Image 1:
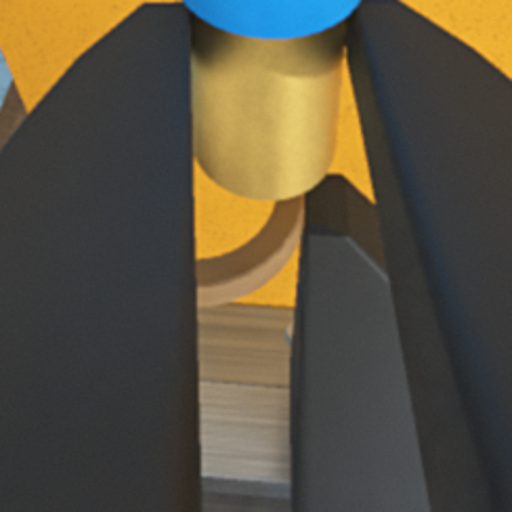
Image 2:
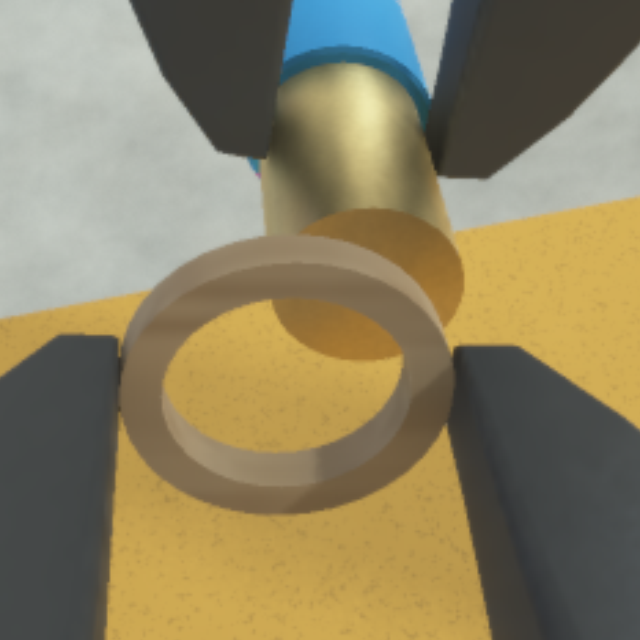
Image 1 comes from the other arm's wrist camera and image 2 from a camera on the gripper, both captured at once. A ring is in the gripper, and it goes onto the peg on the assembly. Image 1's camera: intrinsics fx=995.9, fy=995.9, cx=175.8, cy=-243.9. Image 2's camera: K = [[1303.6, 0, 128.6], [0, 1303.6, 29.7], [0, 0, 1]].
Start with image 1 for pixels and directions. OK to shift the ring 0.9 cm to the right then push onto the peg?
No. Tilt the ring's tail end 3° to the left, pivoting on its leading end. Then make that move, and push it straight on.
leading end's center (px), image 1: (196, 183)
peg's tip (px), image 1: (263, 136)
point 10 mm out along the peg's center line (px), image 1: (261, 186)
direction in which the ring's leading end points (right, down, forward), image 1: [-0.07, -0.87, -0.49]
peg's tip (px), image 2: (366, 287)
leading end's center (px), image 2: (281, 363)
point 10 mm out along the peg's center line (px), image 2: (379, 356)
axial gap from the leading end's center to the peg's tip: 1.1 cm
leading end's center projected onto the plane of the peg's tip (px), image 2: (274, 288)
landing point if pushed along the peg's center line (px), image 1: (195, 130)
